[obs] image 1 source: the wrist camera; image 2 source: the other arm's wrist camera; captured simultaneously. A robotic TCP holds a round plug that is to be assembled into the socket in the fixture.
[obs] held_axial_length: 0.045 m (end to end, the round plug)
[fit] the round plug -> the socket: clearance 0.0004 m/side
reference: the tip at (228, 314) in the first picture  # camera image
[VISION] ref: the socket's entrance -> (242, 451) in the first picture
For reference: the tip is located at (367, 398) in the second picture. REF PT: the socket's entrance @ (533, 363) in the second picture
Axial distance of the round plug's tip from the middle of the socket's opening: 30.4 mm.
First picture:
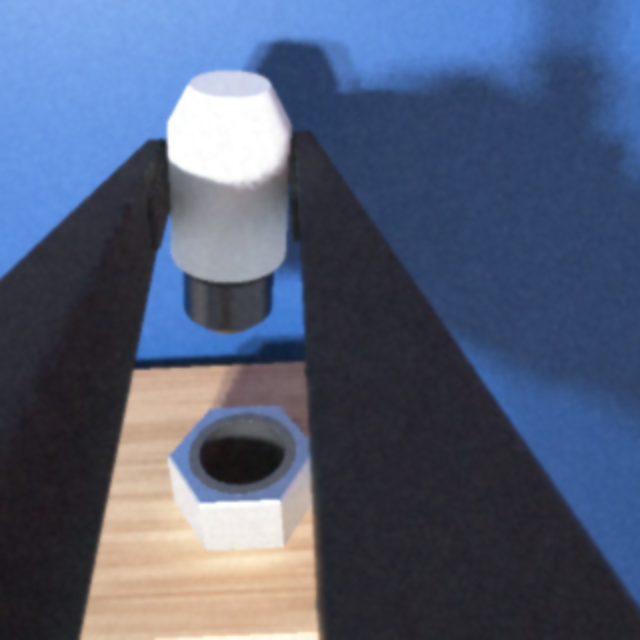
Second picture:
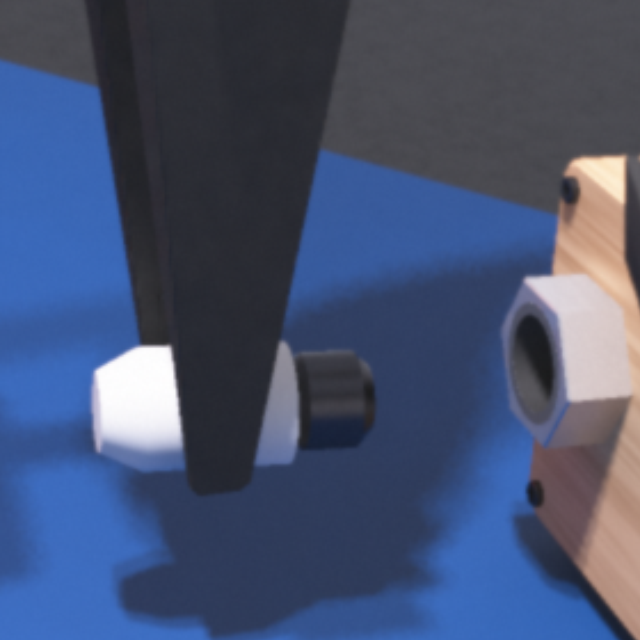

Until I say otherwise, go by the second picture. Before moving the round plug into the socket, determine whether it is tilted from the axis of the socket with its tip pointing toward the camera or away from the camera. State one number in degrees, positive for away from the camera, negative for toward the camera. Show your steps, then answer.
Tip at (367, 398)
30 mm back along its center line: (190, 407)
If it were straight, that would be at (194, 414)
The difference has a component of 3.5 px away from the camera
At about 1.43 px/mm, that's 3.5 / 1.43 = 2.4 mm
Its back end leans asin(2.4 / 30) = 5° that way, so its tip points toward the camera
=> -5

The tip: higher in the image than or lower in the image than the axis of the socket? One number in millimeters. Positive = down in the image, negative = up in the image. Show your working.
Tip at (367, 398), socket at (533, 363)
Gap along the axis ≈ 30.4 mm
Pushed straight in, it lands at (532, 382)
Its miss has a component of 19.3 px down in the image
Scale that way ≈ 5.79 px/mm
Offset = 19.3 / 5.79 = 3.3 mm
=> 3.3

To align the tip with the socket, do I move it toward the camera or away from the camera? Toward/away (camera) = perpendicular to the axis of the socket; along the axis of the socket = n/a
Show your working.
The second picture: tip at (367, 398), socket at (533, 363)
The first picture: tip at (228, 314), socket at (242, 451)
Let g be the gap along the axis, d the offset away from the second picture's camera, and s the offset downward in the second picture
s ≈ 3.3 mm
In the second picture it looks 28.3 mm out along the axis: 0.92 g + 0.4 d = 28.3
In the first picture it looks 0.0 mm across the axis (right is positive): 0.93 d - 0.37 s = 0.0
Solving: g = 30.2 mm, d = 1.3 mm
=> toward

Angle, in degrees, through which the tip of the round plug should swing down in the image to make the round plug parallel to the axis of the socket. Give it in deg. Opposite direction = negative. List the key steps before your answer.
Tip at (367, 398)
30 mm back along its center line: (190, 407)
If it were straight, that would be at (194, 414)
The difference has a component of 7.4 px up in the image
At about 6.11 px/mm, that's 7.4 / 6.11 = 1.2 mm
Its back end leans asin(1.2 / 30) = 2° that way, so its tip points down in the image
=> -2
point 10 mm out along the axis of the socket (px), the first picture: (238, 412)
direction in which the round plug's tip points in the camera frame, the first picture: [-0.03, 0.90, 0.43]
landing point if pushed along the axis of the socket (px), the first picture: (240, 438)
